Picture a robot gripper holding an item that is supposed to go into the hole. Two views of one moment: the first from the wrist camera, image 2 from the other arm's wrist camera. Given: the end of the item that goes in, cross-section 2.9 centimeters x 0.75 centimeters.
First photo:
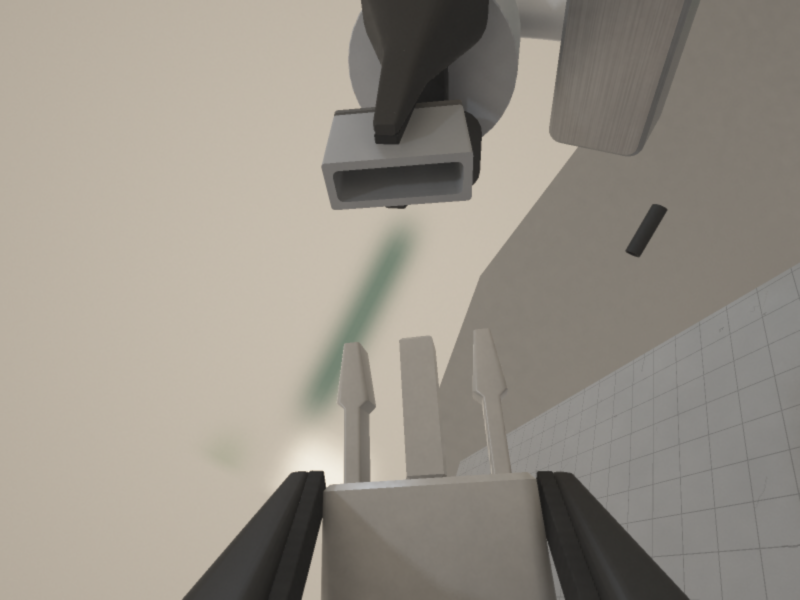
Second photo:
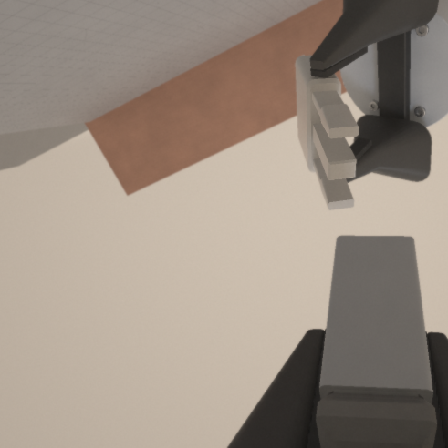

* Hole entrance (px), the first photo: [398, 182]
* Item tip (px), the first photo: [417, 342]
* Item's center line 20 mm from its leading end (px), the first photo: [426, 458]
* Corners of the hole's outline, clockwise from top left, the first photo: [331, 171], [463, 161], [462, 193], [338, 202]
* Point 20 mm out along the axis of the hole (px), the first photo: [397, 237]
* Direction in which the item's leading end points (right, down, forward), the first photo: [-0.05, -0.91, 0.42]
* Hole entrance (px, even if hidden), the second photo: [375, 304]
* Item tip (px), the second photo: [342, 170]
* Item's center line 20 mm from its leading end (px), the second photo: [326, 135]
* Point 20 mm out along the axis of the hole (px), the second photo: [374, 230]
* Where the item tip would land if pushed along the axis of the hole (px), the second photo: [328, 292]
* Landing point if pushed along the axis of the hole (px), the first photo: [414, 212]
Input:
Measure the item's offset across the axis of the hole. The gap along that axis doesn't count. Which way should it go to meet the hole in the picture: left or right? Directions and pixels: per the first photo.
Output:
Left
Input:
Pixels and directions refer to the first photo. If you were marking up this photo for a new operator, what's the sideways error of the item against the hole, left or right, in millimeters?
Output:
Right, 3.7 mm
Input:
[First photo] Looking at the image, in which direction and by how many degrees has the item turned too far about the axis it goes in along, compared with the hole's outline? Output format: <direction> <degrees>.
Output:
counterclockwise 5
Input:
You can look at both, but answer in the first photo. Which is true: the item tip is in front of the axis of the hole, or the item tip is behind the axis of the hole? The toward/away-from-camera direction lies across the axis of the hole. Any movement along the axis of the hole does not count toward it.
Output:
Behind
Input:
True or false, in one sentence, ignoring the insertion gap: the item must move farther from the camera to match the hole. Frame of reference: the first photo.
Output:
False, it must not move farther from the camera.
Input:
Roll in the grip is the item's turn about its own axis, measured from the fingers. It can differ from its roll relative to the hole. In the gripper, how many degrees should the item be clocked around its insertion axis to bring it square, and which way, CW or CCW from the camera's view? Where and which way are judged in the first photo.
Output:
6° CW
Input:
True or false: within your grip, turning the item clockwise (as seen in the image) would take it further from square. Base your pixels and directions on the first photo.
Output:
False
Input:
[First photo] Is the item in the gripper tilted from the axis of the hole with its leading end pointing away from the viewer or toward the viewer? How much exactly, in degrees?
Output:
18 degrees toward
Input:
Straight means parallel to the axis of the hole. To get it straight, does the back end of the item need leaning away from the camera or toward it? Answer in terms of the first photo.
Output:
Toward the camera
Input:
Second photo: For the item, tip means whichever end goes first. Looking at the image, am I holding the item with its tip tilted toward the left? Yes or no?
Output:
No
